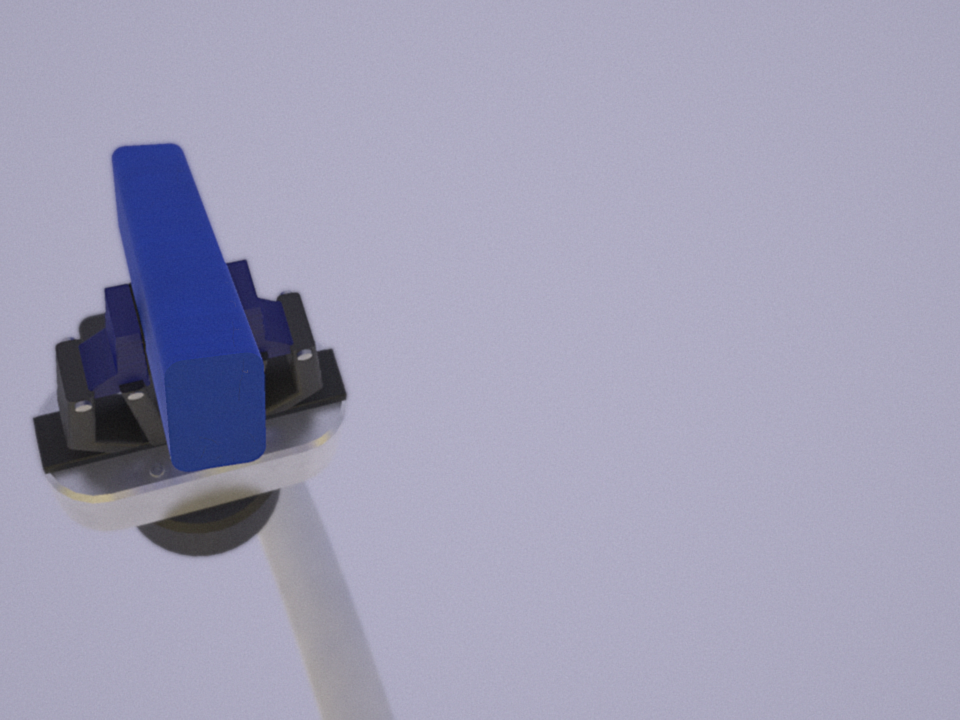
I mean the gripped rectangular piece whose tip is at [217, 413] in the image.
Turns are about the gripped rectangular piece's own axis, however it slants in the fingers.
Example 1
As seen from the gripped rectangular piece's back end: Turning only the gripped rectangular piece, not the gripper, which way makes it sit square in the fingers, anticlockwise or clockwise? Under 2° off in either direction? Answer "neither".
Clockwise
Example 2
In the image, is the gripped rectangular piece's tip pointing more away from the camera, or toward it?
Toward
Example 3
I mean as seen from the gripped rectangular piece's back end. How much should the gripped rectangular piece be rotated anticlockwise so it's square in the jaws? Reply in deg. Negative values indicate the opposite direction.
-6
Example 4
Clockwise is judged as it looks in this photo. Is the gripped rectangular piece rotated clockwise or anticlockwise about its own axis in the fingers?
Clockwise
